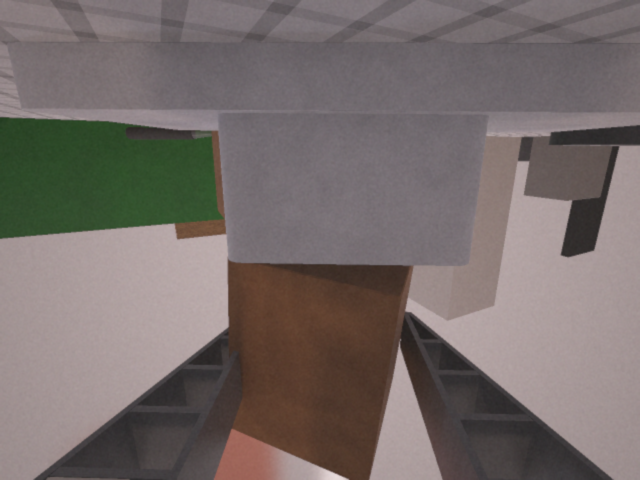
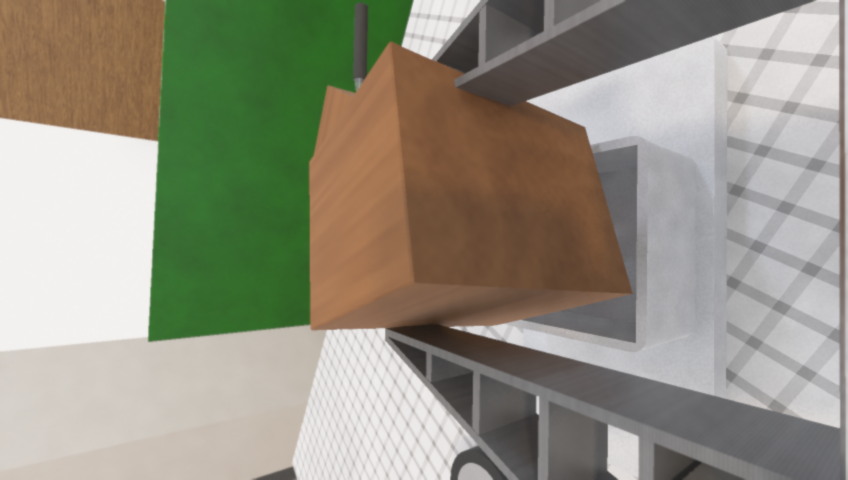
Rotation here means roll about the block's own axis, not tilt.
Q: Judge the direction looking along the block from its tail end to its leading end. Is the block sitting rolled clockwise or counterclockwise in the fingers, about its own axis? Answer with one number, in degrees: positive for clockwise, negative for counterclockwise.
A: -19
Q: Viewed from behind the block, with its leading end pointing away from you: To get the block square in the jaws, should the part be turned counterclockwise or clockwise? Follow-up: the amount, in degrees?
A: Clockwise, 19°
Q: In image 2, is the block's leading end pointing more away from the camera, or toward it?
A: Away
